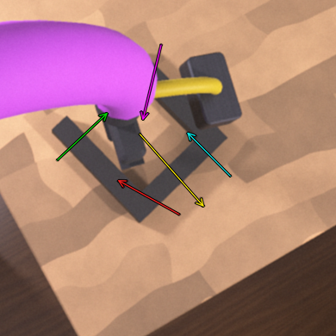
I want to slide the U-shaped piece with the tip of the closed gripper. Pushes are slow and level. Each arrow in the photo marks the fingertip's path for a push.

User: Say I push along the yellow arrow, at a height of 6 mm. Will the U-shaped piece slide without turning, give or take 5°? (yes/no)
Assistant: yes
